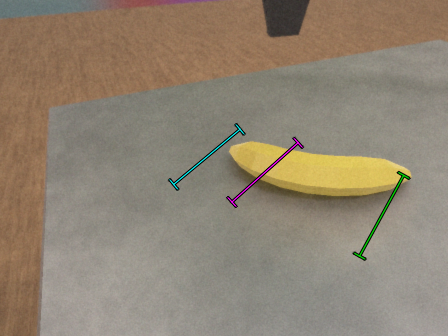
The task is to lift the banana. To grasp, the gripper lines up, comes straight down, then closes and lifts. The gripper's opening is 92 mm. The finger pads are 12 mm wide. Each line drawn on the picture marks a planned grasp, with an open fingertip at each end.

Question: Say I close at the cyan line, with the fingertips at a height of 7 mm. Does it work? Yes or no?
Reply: No
